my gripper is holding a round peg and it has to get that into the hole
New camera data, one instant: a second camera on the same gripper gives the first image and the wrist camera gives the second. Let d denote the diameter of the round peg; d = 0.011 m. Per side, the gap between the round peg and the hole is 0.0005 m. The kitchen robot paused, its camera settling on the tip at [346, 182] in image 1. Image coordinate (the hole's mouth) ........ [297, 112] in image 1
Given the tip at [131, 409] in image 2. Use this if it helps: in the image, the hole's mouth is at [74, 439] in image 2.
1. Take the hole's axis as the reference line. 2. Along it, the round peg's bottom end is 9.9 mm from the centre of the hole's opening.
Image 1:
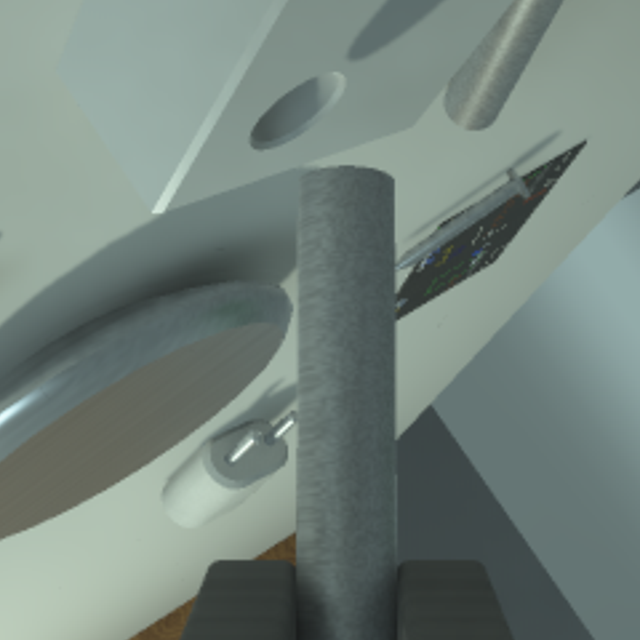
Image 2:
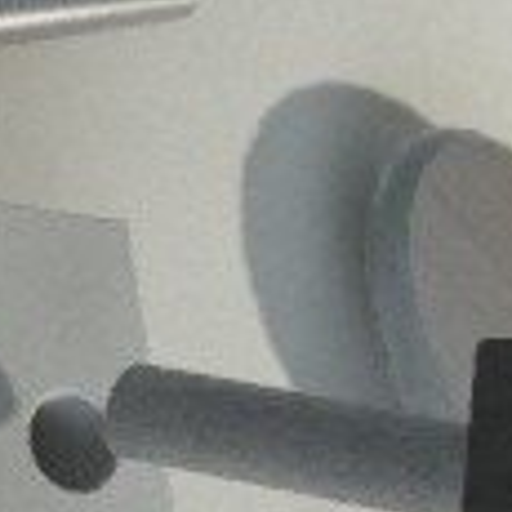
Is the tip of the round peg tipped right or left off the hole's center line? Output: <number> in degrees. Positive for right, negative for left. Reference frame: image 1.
33
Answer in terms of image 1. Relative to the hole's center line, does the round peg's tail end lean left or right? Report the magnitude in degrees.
left, 33°
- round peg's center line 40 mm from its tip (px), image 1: [346, 536]
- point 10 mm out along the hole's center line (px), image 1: [346, 182]
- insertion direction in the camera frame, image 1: [-0.56, -0.82, 0.12]
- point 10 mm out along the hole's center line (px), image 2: [129, 411]
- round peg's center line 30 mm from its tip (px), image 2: [364, 454]
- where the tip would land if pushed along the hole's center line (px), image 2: [77, 437]
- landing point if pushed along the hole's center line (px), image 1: [298, 114]
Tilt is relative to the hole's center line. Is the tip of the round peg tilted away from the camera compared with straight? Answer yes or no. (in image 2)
no
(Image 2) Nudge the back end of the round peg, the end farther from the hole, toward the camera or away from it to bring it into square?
Toward the camera
